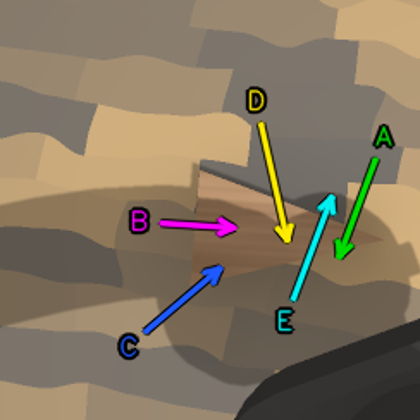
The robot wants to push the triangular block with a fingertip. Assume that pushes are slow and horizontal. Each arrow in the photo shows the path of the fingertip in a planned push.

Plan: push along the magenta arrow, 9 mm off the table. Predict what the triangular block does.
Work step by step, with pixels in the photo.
The push goes from (162, 223) to (233, 227).
In the photo, it goes mostly right.
The center of mass is at (262, 231).
The push's line passes through the center of mass.
Pushing right, through the center of mass, slides it with almost no turn.
Answer: It slides along with almost no turn.
